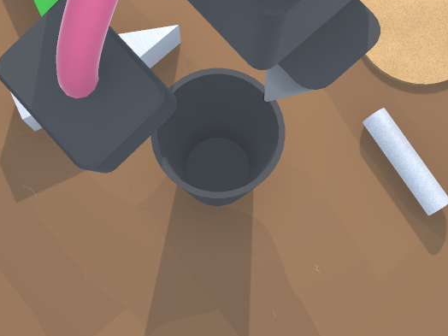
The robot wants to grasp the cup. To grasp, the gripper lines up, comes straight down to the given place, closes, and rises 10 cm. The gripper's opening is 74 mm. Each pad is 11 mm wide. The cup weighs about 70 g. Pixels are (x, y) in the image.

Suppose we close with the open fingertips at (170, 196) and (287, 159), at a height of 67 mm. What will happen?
It's held firmly, and lifts cleanly.
